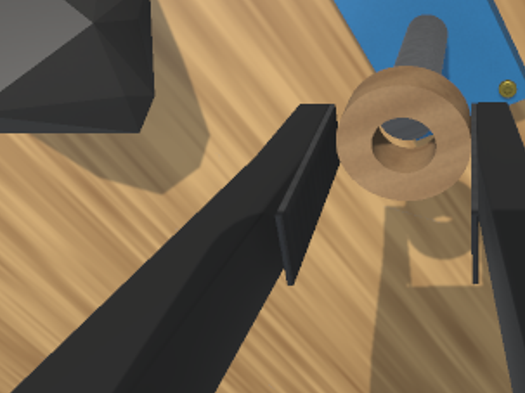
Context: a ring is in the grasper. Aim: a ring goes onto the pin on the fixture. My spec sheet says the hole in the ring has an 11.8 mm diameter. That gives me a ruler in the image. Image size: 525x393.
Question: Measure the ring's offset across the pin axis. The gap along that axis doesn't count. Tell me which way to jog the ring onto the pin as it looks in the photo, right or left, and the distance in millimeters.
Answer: Left, 1 millimeter
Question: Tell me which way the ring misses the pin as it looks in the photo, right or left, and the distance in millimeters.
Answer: Right, 1 millimeter
